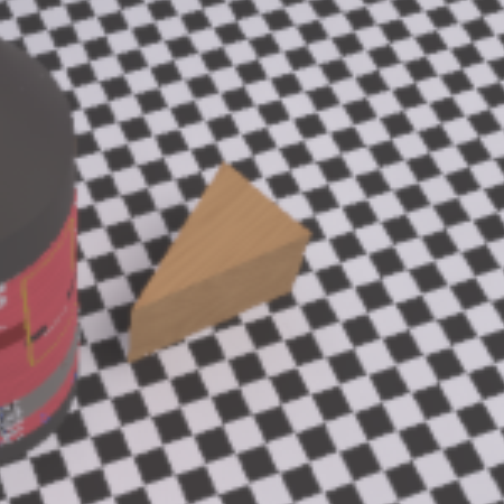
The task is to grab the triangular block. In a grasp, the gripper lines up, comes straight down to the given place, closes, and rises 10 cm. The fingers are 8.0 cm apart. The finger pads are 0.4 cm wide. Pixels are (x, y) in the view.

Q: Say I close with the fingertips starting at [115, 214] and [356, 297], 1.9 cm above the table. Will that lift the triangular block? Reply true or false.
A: true
